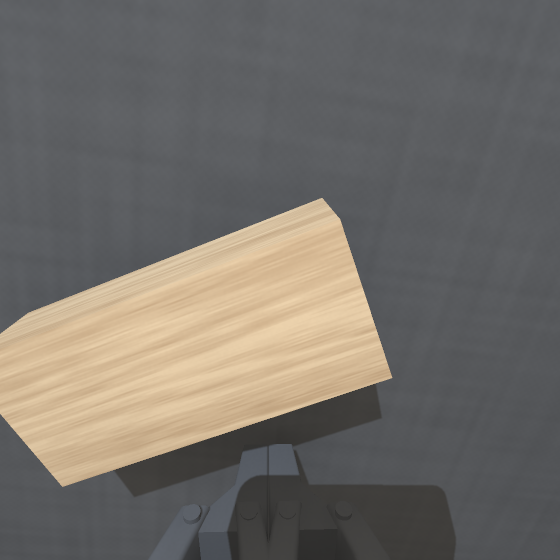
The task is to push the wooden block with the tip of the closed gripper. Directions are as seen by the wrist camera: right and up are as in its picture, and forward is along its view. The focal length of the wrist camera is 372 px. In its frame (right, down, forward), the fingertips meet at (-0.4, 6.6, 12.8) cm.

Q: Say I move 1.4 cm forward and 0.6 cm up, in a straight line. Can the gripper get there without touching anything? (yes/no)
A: no

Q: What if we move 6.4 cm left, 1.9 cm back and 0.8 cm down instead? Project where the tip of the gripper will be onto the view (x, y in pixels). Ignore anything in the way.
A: (46, 532)
